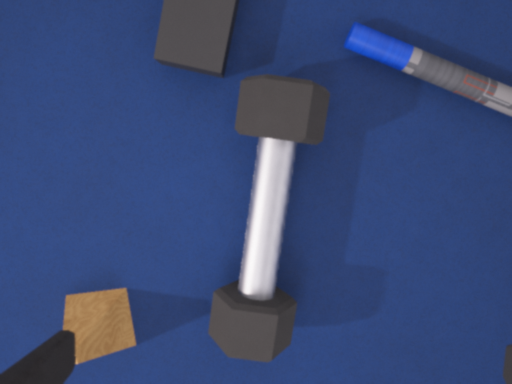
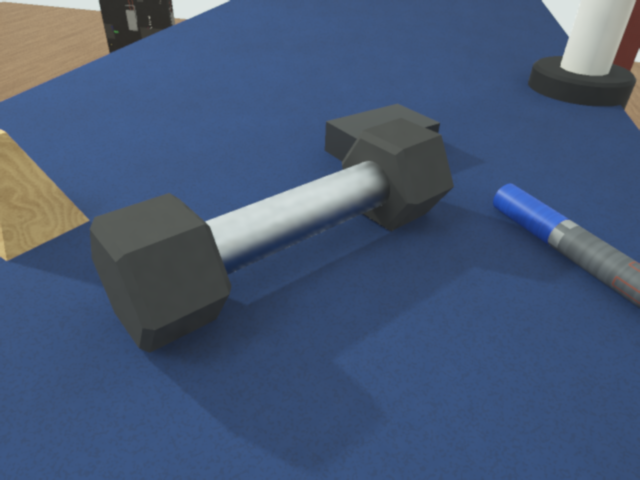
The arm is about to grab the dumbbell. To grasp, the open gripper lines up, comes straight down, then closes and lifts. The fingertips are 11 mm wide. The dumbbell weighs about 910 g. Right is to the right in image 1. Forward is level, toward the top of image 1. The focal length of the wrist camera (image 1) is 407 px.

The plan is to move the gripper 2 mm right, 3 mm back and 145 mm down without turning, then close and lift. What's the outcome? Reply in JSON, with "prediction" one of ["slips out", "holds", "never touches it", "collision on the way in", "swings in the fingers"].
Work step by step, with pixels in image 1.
Open fingertips: (184, 231) and (361, 236)
Their height above the table: 39 mm
Way in: clear.
Between the pads: nothing. They close 3 mm short of it.
Answer: {"prediction": "never touches it"}
